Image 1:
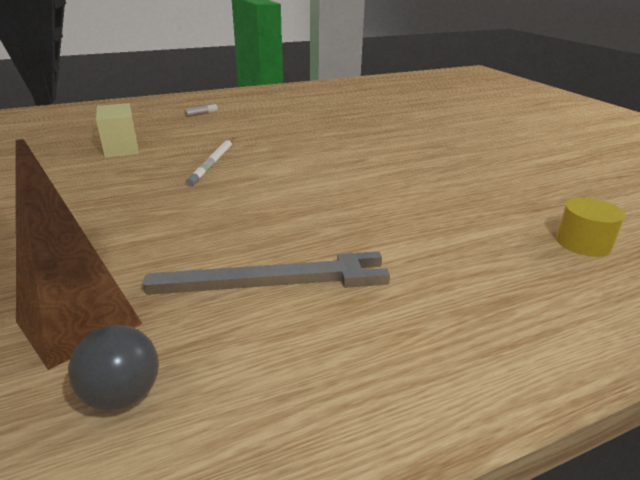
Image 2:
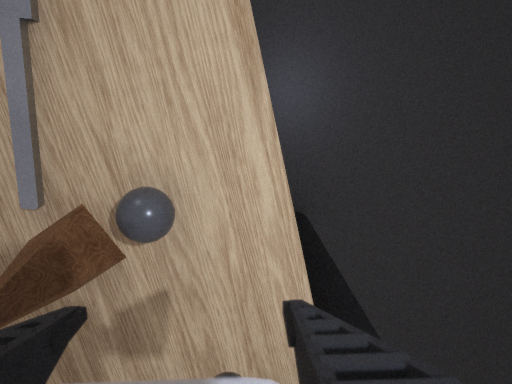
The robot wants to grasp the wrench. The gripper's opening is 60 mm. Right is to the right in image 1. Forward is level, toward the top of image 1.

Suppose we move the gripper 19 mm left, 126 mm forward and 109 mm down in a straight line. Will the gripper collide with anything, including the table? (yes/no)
no
